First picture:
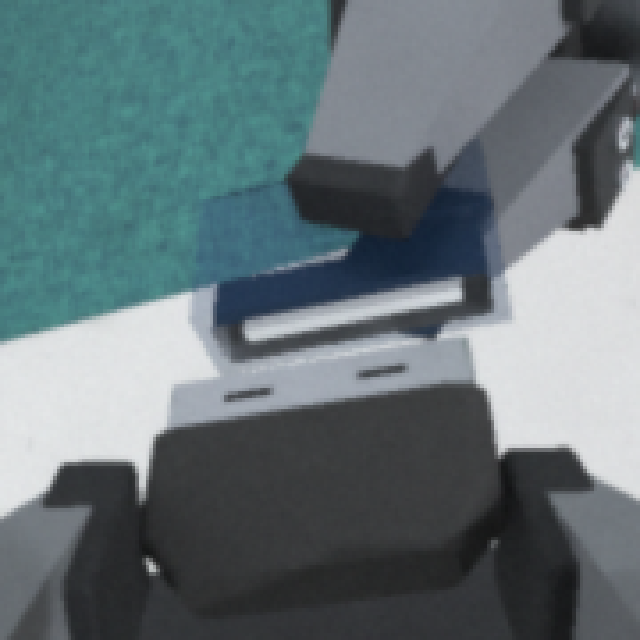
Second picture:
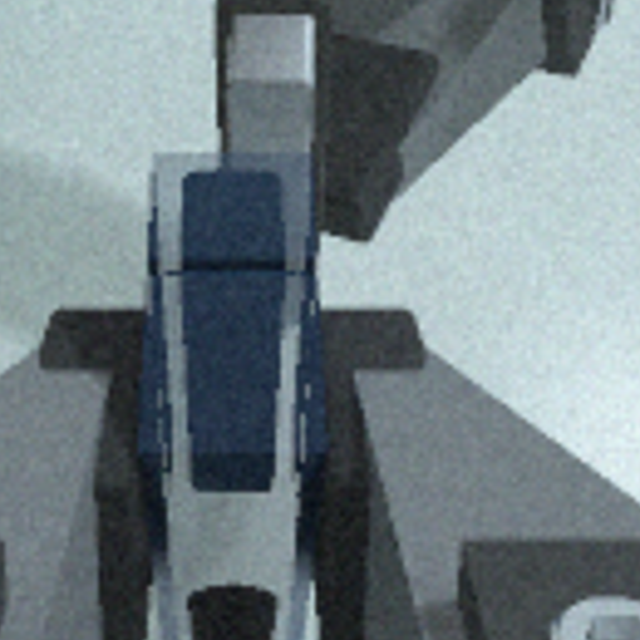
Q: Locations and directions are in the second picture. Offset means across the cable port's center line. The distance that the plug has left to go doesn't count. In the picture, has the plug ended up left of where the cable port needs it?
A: No
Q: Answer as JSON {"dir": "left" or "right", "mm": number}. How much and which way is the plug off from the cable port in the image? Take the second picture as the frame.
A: {"dir": "right", "mm": 3}
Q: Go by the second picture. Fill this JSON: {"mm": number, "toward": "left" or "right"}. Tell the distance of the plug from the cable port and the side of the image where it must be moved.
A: {"mm": 3, "toward": "left"}
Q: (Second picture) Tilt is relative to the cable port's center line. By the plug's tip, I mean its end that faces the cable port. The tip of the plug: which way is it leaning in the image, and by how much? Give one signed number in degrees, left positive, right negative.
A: 3°
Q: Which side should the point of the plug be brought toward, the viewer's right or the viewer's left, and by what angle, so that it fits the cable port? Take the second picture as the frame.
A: The viewer's right, 3°
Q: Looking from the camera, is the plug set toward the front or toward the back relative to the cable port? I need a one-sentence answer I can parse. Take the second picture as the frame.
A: It is set toward the back.
